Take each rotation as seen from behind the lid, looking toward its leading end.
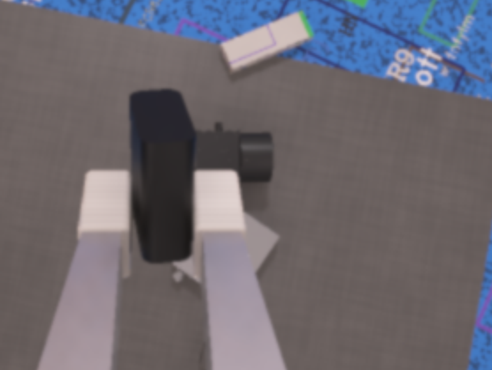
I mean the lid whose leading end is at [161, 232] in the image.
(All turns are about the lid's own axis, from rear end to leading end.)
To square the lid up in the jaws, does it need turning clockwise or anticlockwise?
clockwise
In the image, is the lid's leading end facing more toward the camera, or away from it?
away
